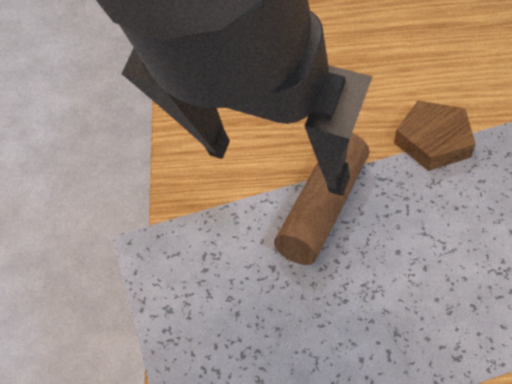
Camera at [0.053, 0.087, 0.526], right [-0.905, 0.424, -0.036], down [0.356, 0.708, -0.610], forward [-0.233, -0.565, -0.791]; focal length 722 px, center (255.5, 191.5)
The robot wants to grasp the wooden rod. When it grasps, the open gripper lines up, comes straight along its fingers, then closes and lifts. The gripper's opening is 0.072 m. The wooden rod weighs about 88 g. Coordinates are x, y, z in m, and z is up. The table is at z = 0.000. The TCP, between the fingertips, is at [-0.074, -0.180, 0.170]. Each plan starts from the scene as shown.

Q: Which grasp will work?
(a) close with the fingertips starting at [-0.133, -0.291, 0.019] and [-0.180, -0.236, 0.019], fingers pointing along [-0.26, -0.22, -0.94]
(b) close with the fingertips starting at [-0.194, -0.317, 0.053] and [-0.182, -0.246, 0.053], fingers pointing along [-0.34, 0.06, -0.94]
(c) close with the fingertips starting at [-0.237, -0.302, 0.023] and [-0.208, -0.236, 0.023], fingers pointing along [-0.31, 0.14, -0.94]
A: (a)

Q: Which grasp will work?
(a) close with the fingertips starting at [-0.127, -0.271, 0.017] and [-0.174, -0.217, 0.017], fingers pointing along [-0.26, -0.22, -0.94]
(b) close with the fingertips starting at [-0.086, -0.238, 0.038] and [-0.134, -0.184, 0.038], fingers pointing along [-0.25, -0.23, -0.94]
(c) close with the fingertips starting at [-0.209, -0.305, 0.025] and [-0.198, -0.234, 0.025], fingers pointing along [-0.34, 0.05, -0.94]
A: (a)

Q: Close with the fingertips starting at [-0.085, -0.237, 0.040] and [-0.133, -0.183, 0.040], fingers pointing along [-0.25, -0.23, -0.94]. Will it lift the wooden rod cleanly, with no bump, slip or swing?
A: No

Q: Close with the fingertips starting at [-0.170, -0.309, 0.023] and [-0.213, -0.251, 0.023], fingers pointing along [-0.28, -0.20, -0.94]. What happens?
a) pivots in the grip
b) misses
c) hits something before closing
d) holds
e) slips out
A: d

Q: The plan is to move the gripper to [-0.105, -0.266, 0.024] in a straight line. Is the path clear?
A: No.
